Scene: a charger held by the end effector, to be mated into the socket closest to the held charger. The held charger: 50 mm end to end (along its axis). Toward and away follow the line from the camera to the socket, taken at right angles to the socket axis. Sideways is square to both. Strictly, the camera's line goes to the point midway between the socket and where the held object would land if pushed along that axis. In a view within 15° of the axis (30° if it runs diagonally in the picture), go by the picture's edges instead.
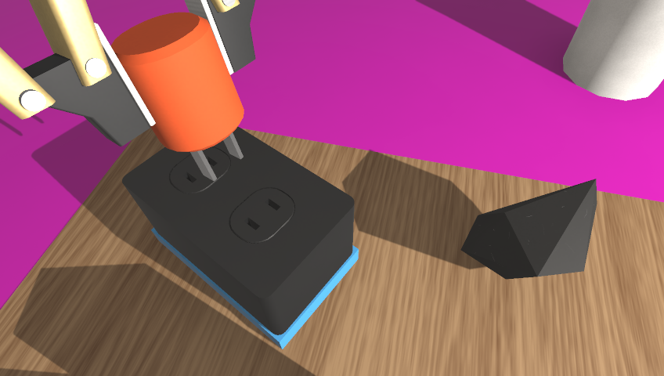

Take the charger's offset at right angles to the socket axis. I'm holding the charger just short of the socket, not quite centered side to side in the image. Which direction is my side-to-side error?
Leftward.

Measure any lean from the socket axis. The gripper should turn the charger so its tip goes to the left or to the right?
So the tip goes to the left.

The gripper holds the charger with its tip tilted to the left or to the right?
The tip is tilted to the right.

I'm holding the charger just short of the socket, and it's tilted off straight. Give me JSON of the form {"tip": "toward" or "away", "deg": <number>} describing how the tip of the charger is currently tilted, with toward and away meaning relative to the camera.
{"tip": "toward", "deg": 10}

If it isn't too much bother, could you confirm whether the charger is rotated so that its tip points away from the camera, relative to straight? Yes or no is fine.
No
